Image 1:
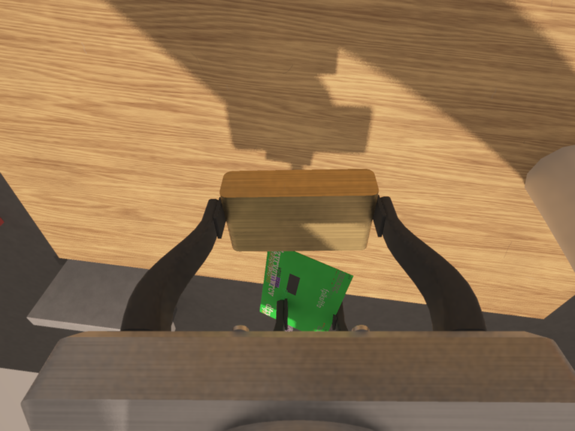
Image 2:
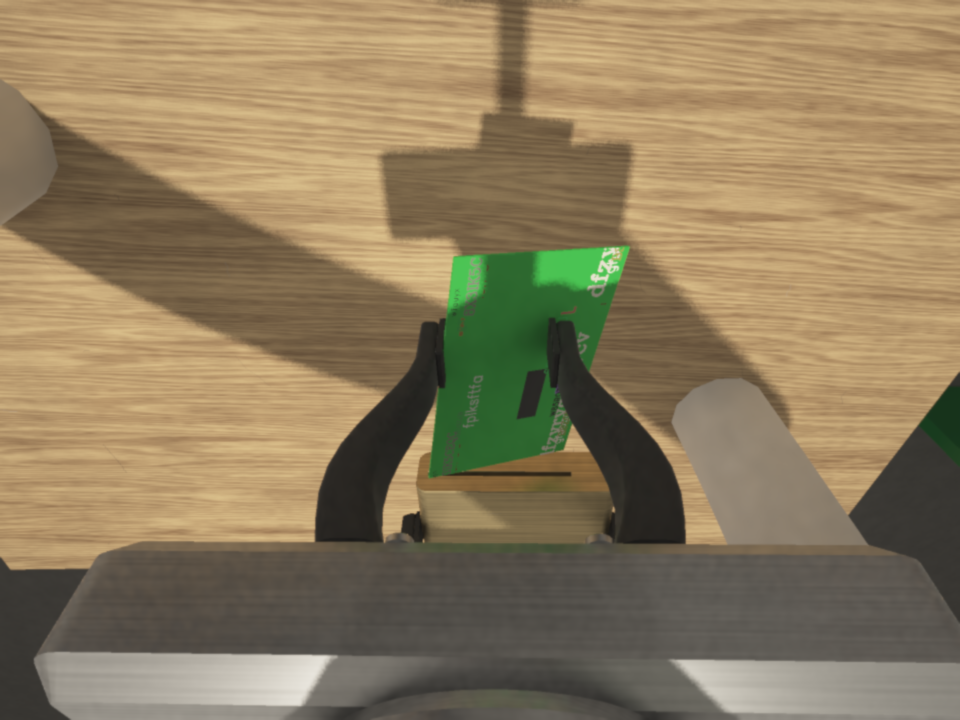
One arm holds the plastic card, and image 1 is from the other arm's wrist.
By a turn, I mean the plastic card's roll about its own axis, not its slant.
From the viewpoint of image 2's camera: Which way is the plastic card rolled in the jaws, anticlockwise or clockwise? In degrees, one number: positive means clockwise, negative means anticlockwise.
-23
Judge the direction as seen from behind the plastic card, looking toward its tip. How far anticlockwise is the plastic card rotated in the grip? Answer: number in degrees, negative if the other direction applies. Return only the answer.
23
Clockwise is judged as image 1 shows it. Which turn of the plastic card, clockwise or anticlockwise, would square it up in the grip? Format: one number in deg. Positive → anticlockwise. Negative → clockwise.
23
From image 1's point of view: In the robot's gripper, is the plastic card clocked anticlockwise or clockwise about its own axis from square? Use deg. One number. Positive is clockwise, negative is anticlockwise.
23
